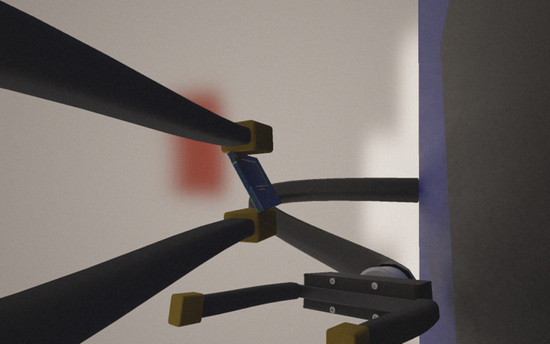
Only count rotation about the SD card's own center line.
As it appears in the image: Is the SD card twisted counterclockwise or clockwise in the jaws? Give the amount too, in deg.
Counterclockwise, 27.3 deg
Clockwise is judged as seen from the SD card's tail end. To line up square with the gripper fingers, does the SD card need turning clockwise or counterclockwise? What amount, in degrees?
Clockwise, 27.3 deg
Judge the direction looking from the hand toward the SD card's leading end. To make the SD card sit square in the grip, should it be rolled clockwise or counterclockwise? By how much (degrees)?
Clockwise, 27.3 deg
